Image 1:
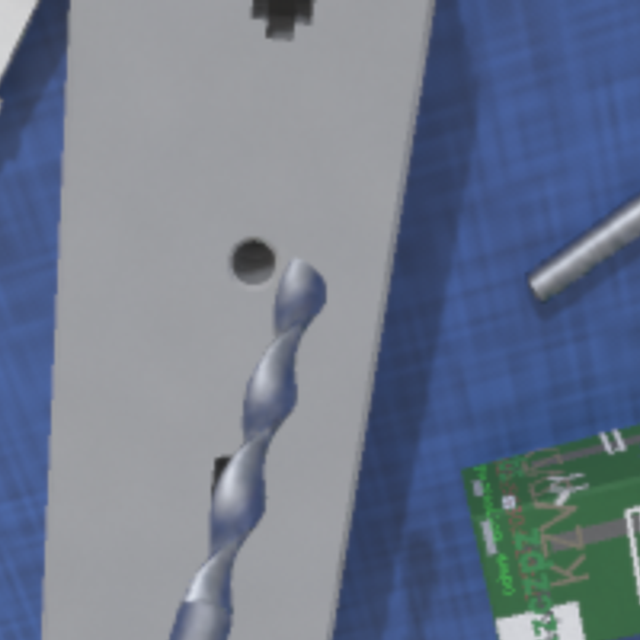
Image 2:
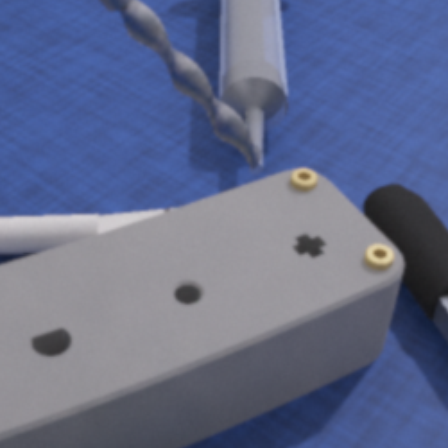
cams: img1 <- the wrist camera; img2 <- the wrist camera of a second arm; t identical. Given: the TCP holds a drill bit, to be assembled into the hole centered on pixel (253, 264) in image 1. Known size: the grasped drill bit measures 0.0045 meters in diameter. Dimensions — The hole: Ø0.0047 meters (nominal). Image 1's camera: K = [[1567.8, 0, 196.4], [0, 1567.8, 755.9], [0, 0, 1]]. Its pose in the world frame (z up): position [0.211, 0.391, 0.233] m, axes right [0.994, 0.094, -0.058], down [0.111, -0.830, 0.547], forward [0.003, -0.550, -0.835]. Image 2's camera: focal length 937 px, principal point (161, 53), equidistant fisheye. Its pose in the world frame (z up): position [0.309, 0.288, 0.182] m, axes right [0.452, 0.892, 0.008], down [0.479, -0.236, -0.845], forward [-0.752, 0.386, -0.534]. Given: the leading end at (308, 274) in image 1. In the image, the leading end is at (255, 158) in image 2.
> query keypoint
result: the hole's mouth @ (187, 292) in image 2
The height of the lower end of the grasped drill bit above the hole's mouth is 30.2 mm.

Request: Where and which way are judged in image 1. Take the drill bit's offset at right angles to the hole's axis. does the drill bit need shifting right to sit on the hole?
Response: no
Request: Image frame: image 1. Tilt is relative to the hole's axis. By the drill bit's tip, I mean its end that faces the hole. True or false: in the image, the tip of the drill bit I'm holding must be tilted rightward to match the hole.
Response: False
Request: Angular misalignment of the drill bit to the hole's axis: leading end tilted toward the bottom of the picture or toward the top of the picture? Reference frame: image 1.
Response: up
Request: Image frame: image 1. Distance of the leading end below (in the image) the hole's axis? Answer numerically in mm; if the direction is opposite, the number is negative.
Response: -8
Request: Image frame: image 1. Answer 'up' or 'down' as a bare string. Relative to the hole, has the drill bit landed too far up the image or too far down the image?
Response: up
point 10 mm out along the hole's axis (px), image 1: (250, 292)
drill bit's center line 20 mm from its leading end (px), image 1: (252, 457)
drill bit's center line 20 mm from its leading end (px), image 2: (184, 74)
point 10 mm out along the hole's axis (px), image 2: (189, 251)
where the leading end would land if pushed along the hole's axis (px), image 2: (242, 294)
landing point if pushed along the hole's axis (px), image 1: (307, 190)
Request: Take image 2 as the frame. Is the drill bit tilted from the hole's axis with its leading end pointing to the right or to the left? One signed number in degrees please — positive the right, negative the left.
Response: 33
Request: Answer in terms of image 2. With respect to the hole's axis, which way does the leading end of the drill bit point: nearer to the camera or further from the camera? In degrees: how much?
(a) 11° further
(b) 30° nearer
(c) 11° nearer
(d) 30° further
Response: a
